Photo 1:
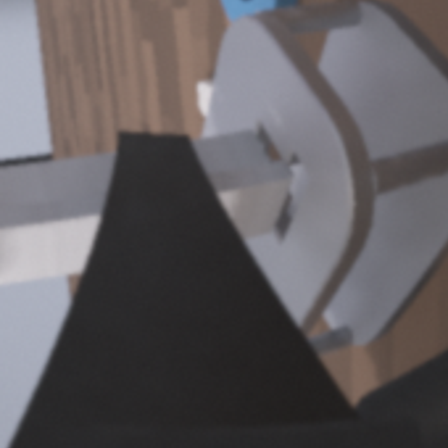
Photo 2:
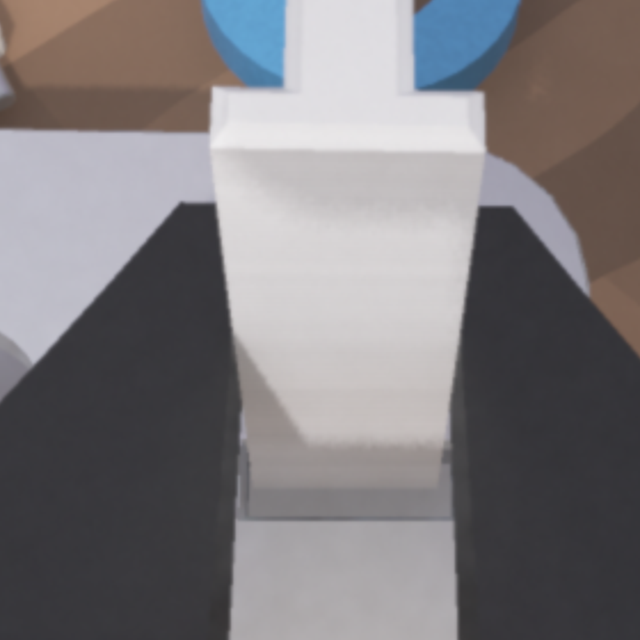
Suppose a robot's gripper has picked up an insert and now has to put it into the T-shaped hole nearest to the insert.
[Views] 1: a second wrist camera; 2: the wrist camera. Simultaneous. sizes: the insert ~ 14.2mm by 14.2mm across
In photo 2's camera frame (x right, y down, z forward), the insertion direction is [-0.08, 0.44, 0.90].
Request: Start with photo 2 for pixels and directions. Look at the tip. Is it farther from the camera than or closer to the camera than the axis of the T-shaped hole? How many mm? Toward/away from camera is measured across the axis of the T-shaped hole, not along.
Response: farther, 0.7 mm
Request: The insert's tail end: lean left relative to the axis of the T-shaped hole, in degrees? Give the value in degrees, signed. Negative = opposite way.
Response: 0
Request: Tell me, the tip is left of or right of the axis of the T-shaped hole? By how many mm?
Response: left, 0.4 mm
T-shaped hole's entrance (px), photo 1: (272, 174)
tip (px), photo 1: (269, 172)
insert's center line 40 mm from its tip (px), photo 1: (24, 215)
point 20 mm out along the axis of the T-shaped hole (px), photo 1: (156, 197)
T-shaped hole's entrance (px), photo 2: (351, 417)
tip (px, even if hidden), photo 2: (346, 408)
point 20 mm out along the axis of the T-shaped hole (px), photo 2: (353, 306)
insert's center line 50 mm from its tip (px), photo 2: (349, 44)
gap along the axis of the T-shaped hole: 0.2 mm
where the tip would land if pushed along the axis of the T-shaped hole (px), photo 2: (346, 408)
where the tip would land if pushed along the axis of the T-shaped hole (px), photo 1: (270, 172)
